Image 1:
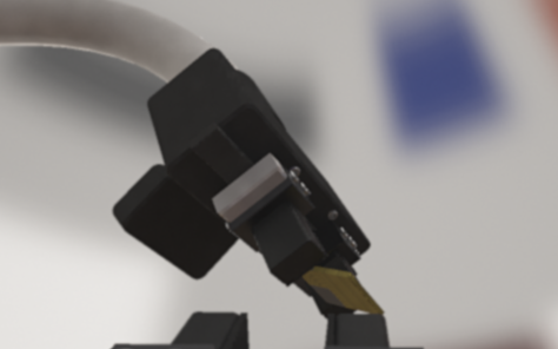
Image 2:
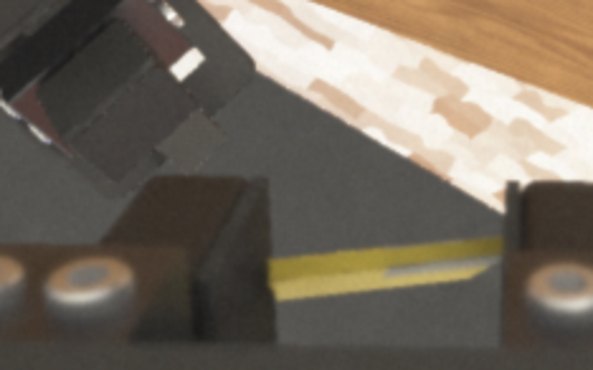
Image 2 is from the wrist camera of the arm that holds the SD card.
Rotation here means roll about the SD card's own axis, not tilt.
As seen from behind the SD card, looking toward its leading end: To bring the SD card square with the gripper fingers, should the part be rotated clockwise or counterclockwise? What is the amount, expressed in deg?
Clockwise, 8 degrees
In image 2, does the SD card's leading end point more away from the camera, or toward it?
Away
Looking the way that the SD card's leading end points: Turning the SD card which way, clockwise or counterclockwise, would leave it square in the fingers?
Clockwise
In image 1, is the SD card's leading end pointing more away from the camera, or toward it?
Toward
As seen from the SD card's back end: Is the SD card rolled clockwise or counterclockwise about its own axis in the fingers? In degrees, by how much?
Counterclockwise, 8 degrees
